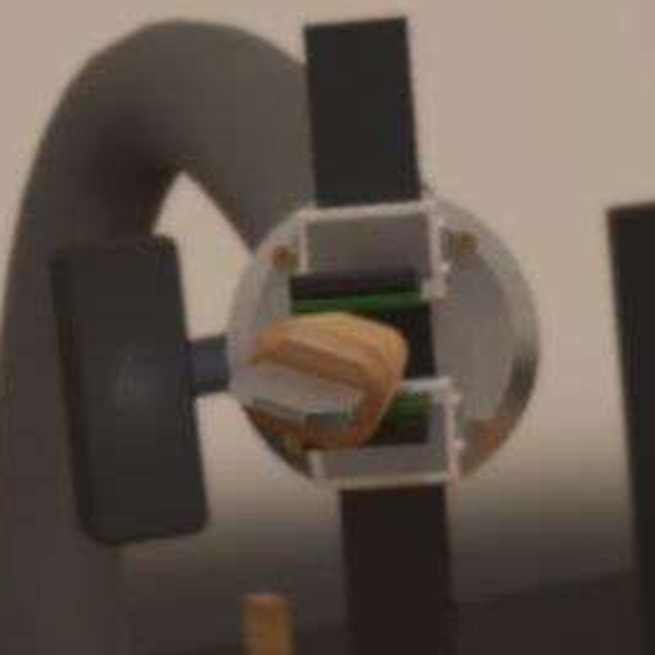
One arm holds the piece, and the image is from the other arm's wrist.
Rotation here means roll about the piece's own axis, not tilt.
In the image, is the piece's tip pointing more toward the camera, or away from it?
Toward

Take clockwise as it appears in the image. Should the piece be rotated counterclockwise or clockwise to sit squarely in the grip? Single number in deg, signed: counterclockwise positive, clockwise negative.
+22

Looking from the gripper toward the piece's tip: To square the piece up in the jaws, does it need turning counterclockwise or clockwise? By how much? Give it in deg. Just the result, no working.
22 degrees clockwise
